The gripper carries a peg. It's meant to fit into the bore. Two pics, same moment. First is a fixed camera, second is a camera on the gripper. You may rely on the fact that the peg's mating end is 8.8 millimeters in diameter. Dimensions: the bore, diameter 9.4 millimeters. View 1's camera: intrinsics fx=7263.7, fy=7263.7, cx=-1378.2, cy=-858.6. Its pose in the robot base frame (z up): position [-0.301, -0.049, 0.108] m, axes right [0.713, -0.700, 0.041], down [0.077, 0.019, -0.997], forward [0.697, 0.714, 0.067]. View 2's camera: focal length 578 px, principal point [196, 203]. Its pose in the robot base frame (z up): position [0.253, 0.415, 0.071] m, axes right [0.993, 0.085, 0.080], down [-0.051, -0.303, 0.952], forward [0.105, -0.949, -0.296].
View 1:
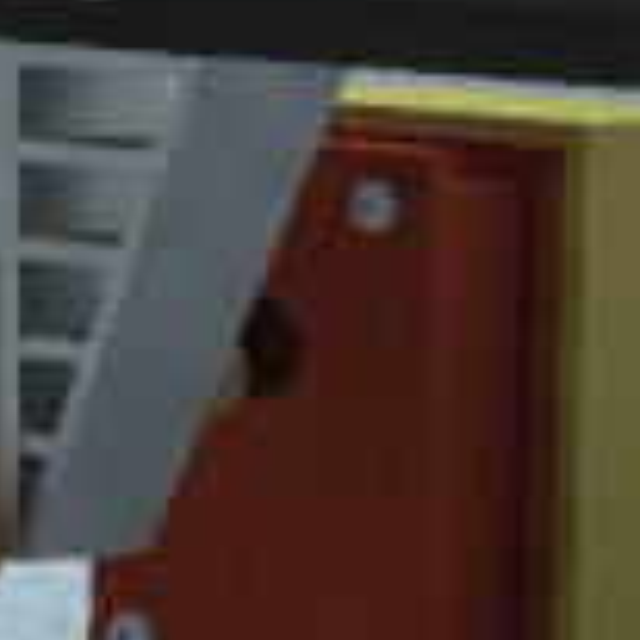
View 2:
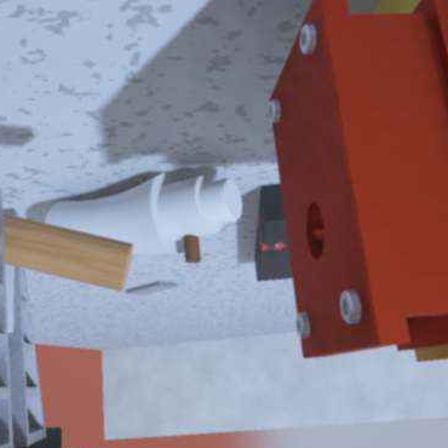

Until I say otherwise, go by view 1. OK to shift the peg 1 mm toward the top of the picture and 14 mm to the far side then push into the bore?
No. Swing the peg's back end 17° toward the top of the picture, pivoting on its leading end. Then make that move, and push it straight in.
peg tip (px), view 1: [202, 362]
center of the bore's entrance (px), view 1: [257, 347]
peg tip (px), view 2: [127, 267]
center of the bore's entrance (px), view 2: [314, 230]
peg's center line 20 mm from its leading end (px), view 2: [19, 242]
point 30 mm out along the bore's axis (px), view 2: [130, 241]
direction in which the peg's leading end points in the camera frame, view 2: [0.97, 0.23, -0.01]
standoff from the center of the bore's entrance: 31 mm
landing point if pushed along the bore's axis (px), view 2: [294, 257]
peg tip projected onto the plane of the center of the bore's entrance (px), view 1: [393, 349]
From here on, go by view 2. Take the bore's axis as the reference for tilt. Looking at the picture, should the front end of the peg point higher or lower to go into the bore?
higher
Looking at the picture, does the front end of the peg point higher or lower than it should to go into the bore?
lower
